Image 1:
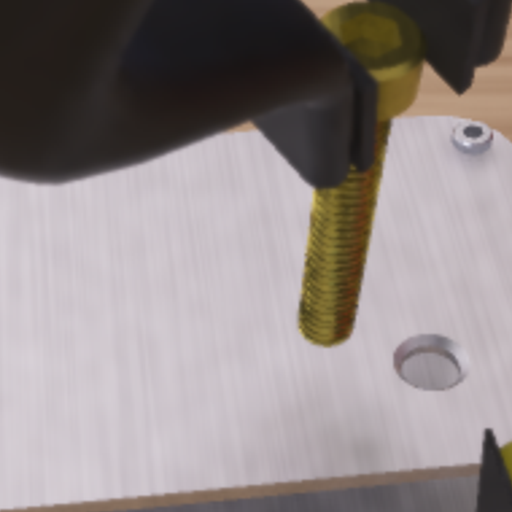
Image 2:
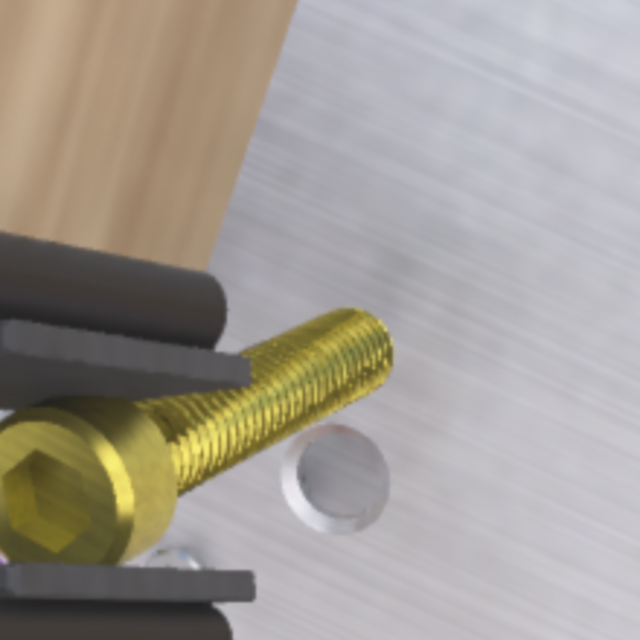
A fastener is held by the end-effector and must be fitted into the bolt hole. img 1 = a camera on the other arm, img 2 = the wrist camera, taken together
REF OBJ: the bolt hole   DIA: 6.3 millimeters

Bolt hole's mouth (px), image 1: (431,362)
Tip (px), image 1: (325,325)
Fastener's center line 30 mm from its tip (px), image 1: (358,114)
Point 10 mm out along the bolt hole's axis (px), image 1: (440,296)
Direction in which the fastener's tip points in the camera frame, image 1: [-0.02, 0.57, 0.82]
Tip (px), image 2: (354,350)
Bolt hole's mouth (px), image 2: (335,479)
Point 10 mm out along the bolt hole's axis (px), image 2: (290,518)
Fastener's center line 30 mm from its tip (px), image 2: (132,458)
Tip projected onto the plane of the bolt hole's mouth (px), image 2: (387,327)
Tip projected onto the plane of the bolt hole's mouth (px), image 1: (322,375)
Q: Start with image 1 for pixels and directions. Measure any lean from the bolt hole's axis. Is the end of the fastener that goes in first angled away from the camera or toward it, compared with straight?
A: away
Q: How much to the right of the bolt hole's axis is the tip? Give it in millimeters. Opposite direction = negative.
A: -11
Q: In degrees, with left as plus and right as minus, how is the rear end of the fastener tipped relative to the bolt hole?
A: -3.7°
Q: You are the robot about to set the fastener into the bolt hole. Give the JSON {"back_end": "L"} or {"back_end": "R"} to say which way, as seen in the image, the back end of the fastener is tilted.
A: {"back_end": "R"}
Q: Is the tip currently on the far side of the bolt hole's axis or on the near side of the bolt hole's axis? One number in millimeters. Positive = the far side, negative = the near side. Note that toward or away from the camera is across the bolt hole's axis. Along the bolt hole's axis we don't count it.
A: -3
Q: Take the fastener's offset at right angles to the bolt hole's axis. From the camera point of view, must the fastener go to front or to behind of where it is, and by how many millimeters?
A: To behind, 3 mm
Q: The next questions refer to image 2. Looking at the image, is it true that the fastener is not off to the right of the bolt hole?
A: No
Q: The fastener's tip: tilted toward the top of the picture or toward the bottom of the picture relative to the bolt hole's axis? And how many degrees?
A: 0.0°
